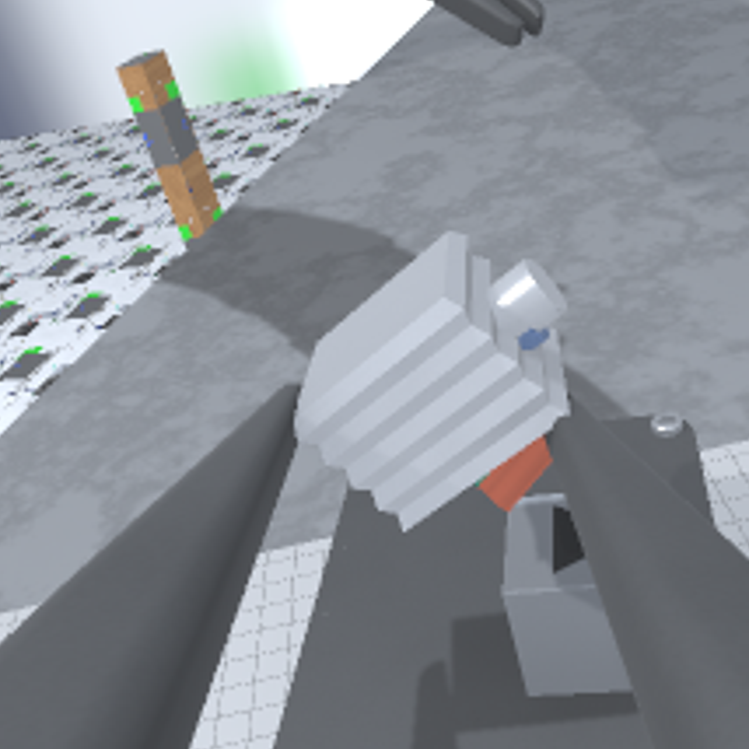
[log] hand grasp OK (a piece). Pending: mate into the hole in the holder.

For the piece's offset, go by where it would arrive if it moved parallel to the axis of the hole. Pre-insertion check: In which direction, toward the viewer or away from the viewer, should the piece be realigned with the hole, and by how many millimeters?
Away from the viewer, 1.8 mm
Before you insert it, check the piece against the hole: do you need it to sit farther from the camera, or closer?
Farther
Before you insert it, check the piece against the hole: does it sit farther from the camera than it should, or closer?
Closer
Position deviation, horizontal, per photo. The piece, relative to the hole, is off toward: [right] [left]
Left
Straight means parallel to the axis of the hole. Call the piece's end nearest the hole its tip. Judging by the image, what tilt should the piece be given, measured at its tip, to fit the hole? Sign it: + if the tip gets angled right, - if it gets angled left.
-30°
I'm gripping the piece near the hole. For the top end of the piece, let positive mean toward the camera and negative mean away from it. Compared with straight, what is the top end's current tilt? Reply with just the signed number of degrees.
-4
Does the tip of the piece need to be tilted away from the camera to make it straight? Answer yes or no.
yes
